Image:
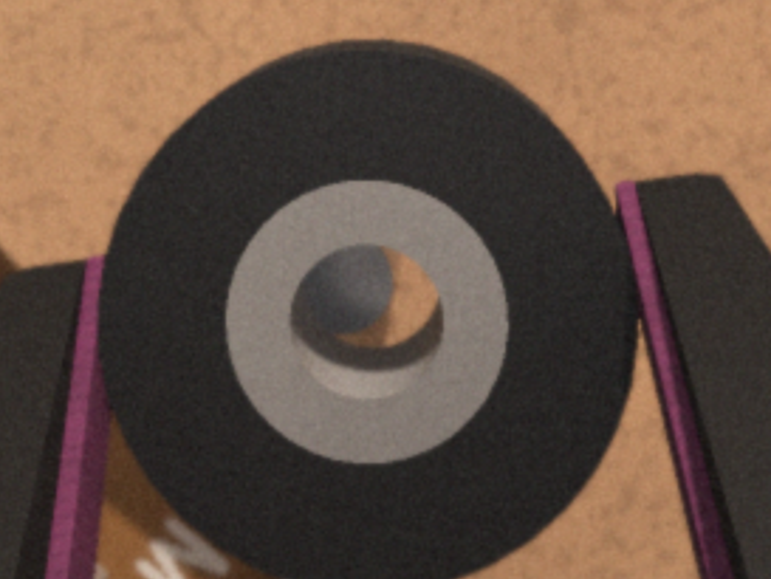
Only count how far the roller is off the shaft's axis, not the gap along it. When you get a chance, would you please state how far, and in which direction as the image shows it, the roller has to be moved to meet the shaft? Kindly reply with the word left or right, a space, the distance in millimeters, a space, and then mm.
left 2 mm
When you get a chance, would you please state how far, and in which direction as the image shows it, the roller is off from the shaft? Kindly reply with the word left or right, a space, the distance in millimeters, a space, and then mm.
right 2 mm
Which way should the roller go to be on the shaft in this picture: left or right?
left
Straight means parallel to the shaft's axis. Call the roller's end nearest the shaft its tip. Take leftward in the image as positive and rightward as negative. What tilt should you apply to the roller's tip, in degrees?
-2°
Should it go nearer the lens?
No
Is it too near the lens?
Yes
